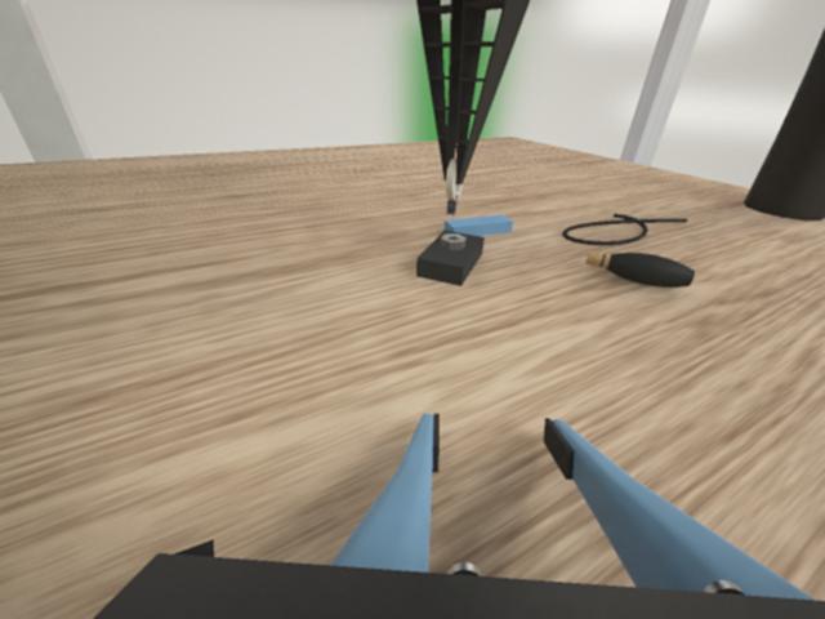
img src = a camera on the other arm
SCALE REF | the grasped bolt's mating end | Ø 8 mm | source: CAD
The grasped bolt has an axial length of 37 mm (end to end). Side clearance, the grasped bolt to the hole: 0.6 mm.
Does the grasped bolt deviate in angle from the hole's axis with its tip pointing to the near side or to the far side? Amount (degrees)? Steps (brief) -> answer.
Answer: If it were straight, the grasped bolt would be seen about 72° from end-on
It's seen about 93° from end-on
Its tail end leans 93 - 72 = 21° to the far side, so its tip points to the near side
So: near side, 21°
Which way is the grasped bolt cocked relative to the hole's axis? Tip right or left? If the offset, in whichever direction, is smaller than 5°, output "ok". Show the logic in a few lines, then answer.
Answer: Tip at [450, 215]
20 mm back along its center line: [454, 185]
If it were straight, that would be at [453, 186]
The difference has a component of 1.0 px right
At about 1.46 px/mm, that's 1.0 / 1.46 = 0.7 mm
Its tail end leans asin(0.7 / 20) = 2° that way, so its tip points left
So: ok
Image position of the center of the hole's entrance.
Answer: [453, 237]
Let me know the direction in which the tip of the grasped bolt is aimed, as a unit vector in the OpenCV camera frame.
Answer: [-0.11, 0.97, 0.22]
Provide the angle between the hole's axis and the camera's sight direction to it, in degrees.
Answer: 69°
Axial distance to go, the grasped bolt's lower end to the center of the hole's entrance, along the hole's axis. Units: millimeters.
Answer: 16.4 mm
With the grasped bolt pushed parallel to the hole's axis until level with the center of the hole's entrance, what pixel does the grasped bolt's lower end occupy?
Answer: [448, 237]
